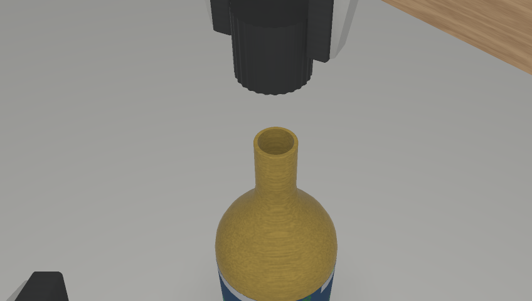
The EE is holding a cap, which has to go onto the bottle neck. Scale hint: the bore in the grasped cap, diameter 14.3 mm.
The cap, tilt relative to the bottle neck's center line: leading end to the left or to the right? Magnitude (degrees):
0°
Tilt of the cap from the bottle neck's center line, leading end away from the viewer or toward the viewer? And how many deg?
0°
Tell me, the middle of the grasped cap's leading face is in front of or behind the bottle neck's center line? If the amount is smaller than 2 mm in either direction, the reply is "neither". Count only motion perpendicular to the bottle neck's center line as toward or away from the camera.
neither
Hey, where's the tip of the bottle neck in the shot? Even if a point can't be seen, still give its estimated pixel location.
[275, 141]
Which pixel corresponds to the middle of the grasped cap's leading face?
[273, 70]
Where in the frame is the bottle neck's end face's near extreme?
[275, 157]
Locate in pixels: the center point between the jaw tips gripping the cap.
[275, 37]
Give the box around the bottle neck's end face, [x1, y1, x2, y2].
[253, 126, 298, 157]
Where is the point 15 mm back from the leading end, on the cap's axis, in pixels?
[272, 16]
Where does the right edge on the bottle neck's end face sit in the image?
[298, 141]
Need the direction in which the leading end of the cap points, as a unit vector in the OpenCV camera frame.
[0.01, 0.69, 0.72]
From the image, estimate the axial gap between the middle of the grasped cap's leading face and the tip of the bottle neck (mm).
25.2 mm
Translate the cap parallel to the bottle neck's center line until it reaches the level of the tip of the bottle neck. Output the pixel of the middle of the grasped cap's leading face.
[273, 141]
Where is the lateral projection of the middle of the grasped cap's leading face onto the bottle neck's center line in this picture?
[275, 70]
